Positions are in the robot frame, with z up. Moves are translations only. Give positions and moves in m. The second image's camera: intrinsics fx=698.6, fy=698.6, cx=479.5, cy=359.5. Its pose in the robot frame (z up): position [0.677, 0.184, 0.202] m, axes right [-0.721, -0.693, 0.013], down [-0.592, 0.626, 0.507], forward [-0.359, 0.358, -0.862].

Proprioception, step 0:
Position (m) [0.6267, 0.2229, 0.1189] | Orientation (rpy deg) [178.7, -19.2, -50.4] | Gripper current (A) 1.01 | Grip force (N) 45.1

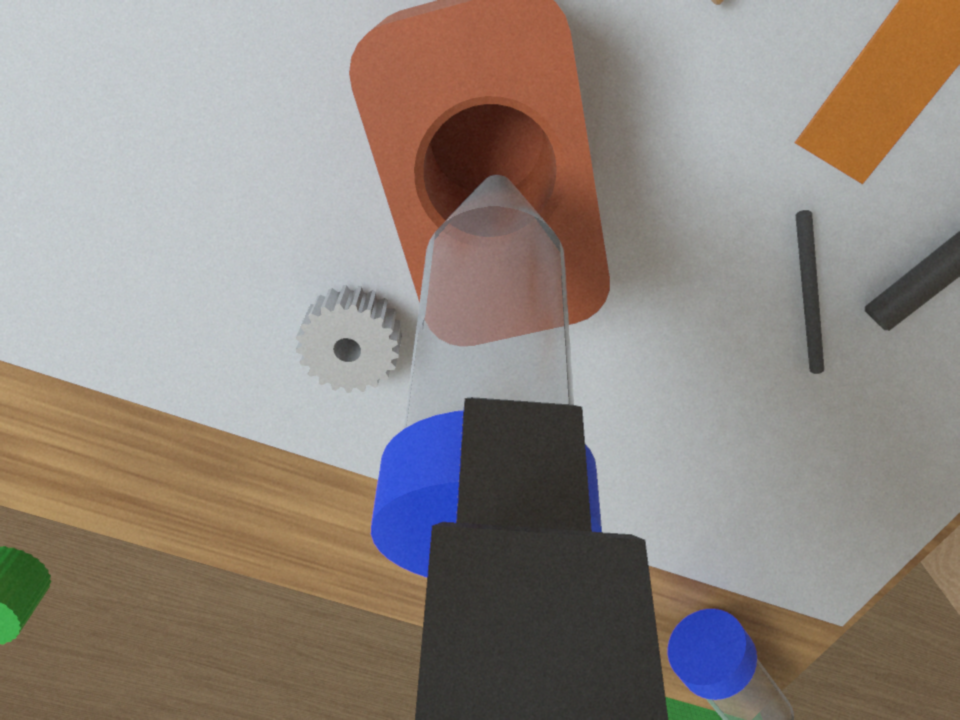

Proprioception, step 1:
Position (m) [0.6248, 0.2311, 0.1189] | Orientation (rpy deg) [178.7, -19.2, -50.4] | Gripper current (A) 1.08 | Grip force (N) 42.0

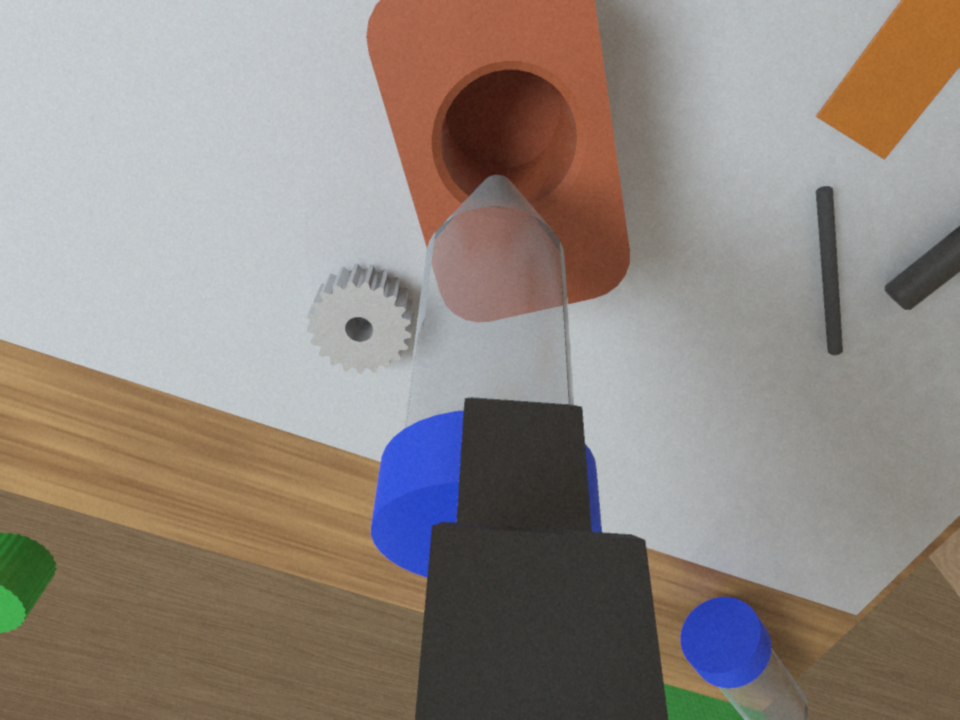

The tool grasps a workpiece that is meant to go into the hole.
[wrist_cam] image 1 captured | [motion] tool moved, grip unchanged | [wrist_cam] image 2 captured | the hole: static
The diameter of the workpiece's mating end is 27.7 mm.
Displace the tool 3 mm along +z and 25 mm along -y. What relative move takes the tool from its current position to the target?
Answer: [0.0000, -0.0250, 0.0030]
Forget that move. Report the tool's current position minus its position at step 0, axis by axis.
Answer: [-0.0019, 0.0082, 0.0000]
